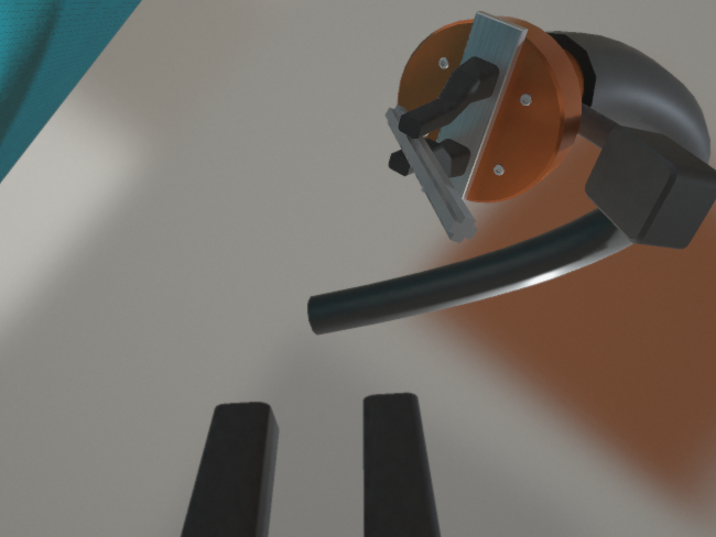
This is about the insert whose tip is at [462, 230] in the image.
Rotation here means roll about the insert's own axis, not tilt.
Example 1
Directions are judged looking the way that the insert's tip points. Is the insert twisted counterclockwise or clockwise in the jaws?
counterclockwise
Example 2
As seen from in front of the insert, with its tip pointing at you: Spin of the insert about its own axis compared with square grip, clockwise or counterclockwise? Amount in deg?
clockwise, 16.2°
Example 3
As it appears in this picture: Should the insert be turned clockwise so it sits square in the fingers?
no
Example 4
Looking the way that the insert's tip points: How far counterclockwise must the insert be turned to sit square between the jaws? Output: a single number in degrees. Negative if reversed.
-16.2
